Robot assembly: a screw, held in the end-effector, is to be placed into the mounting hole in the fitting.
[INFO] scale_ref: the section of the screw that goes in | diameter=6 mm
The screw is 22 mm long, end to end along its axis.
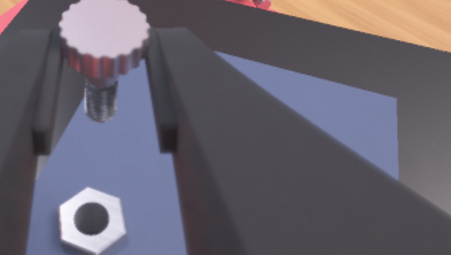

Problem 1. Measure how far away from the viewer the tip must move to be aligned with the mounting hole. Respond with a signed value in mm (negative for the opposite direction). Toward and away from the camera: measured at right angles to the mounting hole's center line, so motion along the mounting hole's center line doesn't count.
-7.6
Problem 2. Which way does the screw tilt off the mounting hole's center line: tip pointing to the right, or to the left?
Left
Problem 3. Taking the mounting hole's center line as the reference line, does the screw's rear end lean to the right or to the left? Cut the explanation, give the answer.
Right
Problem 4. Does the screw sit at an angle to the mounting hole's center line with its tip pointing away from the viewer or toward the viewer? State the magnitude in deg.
Away, 2°
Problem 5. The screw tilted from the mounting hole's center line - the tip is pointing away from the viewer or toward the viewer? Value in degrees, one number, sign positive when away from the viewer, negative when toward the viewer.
2
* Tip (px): (100, 110)
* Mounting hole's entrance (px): (91, 218)
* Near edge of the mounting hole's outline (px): (91, 235)
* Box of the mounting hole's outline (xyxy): [73, 201, 109, 235]
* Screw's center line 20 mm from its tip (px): (104, 33)
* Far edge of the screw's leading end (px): (99, 97)
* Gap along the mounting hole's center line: 24.4 mm
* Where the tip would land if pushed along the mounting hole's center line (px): (101, 184)
